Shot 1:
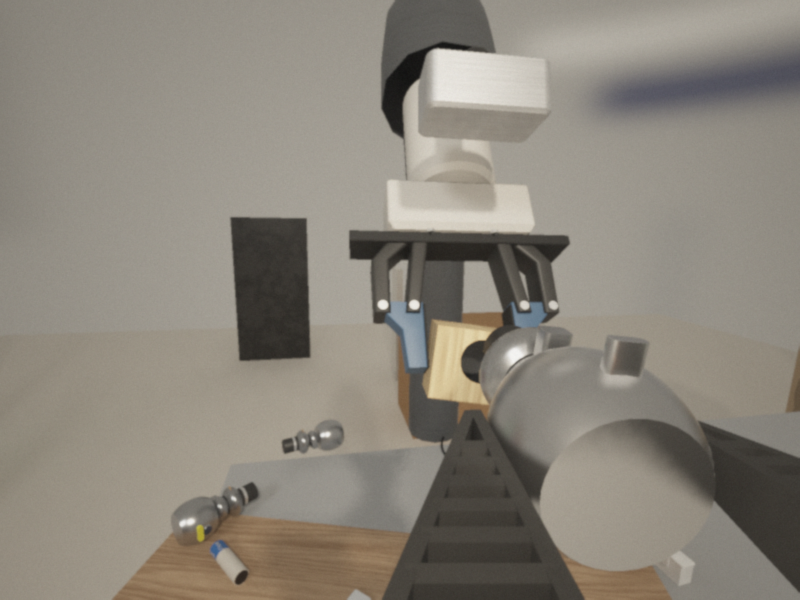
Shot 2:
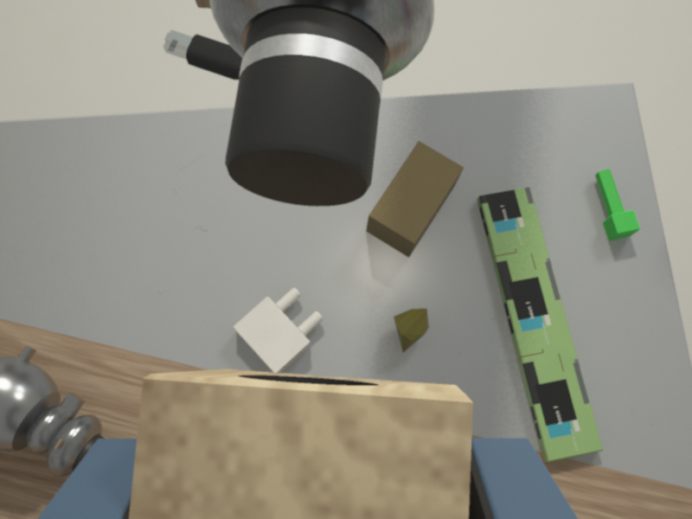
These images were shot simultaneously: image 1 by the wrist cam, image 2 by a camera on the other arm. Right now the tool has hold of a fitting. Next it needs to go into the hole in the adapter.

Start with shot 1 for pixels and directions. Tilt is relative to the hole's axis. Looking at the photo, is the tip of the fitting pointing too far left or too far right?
It's pointing too far right.

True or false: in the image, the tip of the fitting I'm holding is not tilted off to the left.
True

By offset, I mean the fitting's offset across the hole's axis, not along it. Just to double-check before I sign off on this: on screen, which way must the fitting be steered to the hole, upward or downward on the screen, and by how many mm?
Downward, 10.7 mm

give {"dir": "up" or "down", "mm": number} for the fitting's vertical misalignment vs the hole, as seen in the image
{"dir": "up", "mm": 10.7}

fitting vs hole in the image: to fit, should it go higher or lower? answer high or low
low

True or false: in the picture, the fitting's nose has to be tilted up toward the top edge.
False

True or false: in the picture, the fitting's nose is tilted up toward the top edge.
True

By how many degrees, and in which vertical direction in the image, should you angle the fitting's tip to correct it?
9° down

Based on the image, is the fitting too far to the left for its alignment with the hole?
No

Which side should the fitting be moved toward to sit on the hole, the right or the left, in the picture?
left
